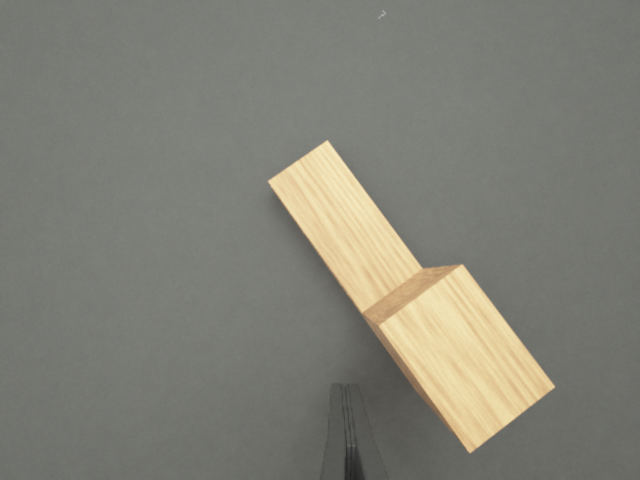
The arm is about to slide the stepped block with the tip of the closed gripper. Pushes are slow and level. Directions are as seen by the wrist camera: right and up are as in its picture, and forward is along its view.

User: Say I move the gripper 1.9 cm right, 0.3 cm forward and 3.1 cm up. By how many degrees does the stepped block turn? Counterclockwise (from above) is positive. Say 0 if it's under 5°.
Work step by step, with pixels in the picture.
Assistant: The push goes from (344, 401) to (390, 320).
In the picture, it goes mostly up.
The center of mass is at (404, 302).
The push's line passes through the center of mass.
Pushing up, through the center of mass, slides it with almost no turn.
Answer: 0

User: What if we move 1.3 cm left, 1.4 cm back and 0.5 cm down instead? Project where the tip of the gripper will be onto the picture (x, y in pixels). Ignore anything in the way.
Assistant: (309, 434)

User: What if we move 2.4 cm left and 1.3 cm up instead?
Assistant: (283, 367)

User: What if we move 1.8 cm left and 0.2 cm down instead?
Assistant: (297, 405)
